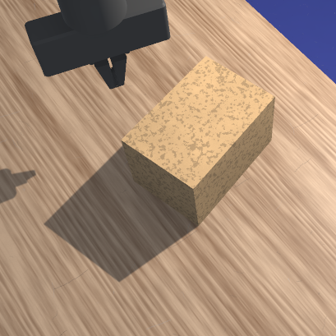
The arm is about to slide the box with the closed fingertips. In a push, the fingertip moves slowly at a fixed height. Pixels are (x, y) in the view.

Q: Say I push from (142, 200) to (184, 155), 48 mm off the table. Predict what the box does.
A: It slides along with almost no turn.
